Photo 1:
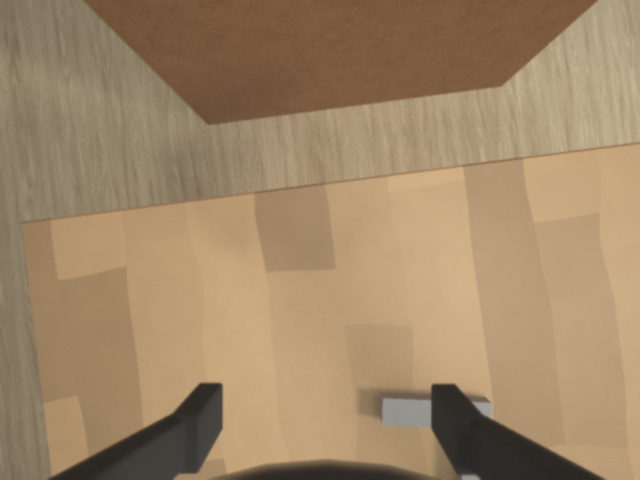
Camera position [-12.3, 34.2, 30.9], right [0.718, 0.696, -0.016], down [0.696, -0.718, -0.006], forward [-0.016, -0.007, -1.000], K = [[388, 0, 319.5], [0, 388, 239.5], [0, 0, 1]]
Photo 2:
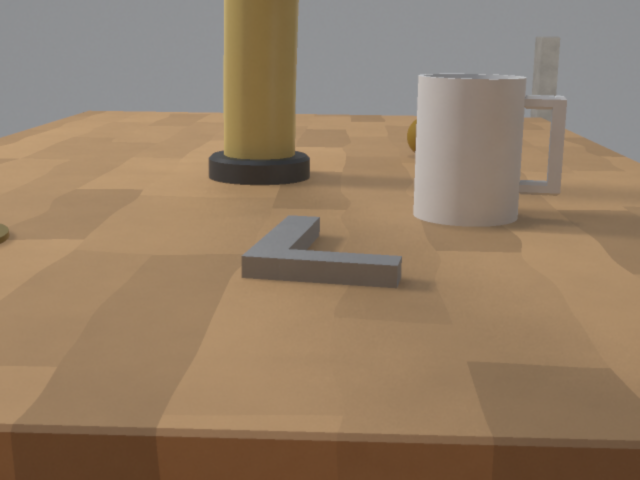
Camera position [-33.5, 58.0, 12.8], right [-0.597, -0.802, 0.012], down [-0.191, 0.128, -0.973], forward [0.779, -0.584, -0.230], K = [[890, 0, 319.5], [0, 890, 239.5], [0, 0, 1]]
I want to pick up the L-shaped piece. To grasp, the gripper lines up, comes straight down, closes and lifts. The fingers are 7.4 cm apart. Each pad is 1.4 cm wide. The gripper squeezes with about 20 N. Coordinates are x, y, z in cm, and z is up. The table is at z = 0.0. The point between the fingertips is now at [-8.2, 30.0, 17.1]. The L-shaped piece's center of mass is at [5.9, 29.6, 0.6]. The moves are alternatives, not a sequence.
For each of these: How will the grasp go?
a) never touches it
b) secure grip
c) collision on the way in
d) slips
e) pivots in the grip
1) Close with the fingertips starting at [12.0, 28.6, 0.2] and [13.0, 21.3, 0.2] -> d
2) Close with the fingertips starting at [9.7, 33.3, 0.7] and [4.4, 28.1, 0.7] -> b
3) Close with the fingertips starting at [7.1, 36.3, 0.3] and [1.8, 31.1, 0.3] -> c
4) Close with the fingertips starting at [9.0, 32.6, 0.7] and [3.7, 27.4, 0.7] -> b
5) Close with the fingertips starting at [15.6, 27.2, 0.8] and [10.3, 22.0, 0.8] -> a
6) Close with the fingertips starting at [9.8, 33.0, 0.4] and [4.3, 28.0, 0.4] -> b
